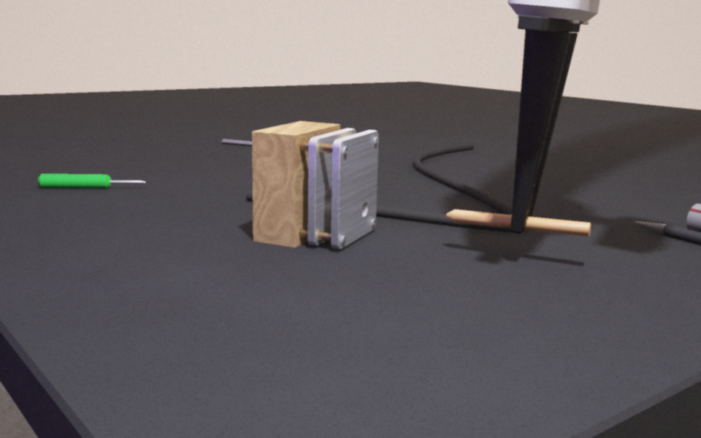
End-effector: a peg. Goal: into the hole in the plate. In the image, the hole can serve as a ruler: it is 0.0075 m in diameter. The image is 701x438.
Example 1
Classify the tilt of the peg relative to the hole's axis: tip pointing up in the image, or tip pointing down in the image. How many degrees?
down, 1.3°

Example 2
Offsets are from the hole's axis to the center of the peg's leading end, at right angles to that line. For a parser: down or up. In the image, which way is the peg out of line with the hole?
up

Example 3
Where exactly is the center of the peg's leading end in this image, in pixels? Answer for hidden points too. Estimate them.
(446, 215)

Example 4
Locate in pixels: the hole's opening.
(364, 209)

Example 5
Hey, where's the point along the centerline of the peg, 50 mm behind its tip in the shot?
(537, 224)

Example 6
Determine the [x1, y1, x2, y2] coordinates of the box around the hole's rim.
[362, 202, 367, 215]

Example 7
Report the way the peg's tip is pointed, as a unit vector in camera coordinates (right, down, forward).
[-0.90, -0.10, 0.41]

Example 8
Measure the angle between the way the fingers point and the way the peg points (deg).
84.1°

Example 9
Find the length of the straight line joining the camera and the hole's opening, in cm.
43.4 cm

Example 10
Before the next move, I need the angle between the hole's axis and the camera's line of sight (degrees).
67.7°

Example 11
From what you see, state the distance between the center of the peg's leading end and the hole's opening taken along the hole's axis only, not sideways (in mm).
49.2 mm

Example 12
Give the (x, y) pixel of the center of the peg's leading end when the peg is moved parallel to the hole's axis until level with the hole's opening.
(366, 205)
